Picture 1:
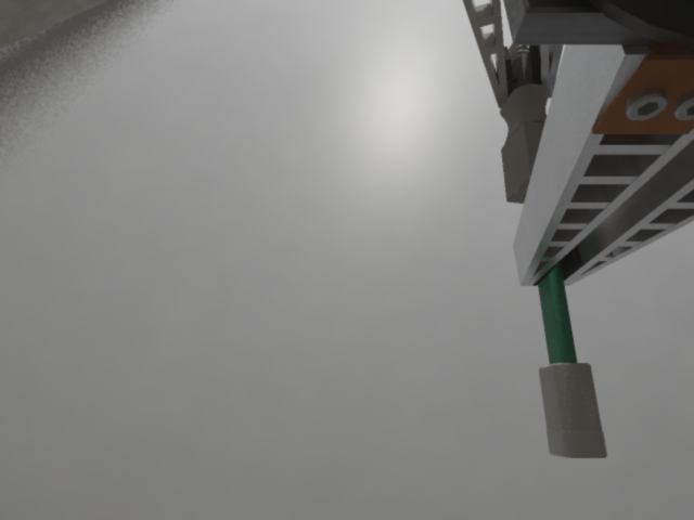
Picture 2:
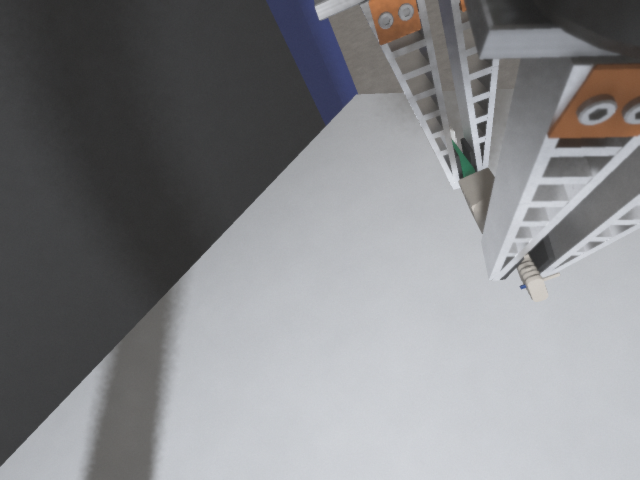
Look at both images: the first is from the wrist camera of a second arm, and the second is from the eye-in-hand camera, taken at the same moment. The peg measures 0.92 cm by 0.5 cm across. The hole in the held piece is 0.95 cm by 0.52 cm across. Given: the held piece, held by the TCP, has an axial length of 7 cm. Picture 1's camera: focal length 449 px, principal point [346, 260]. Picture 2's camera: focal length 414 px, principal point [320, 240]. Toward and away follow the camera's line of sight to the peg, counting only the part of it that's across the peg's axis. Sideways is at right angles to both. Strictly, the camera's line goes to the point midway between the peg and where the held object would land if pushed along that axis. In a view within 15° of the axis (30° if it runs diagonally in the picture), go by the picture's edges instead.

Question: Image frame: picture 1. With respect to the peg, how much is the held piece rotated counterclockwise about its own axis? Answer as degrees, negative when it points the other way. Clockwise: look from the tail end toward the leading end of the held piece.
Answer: 8
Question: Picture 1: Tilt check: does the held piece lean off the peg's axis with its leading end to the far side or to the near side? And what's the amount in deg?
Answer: Near side, 3°
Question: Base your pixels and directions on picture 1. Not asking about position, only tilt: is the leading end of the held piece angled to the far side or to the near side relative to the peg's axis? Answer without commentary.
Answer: Near side
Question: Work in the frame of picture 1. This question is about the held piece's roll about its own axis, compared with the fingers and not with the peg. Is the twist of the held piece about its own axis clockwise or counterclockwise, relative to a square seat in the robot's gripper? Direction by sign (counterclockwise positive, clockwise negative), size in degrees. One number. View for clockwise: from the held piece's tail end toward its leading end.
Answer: 28
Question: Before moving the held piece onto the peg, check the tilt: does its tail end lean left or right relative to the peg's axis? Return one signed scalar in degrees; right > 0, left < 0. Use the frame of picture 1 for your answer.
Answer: 1
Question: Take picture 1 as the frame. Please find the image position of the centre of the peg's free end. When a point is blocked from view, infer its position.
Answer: [541, 223]
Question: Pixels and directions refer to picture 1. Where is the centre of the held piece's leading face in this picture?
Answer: [536, 192]
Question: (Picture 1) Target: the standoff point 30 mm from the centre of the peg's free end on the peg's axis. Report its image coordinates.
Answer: [529, 150]
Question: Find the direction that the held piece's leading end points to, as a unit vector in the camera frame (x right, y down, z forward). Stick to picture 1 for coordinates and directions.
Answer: [-0.03, 0.93, -0.36]
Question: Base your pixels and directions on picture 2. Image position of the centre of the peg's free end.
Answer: [471, 178]
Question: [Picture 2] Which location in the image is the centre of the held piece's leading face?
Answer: [478, 189]
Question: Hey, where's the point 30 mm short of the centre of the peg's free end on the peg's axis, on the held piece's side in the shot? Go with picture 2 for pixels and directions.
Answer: [491, 207]
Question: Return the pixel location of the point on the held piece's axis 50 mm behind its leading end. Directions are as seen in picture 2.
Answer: [516, 253]
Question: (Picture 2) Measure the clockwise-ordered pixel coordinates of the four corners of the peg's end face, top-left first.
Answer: [464, 172], [474, 168], [477, 184], [467, 187]
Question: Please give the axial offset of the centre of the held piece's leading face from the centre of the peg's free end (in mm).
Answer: 12 mm
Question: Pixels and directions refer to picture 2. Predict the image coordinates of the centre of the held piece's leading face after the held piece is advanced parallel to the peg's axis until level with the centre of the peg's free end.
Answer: [471, 178]
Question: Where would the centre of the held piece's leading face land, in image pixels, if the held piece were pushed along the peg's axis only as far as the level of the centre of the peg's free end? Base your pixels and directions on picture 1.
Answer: [541, 223]
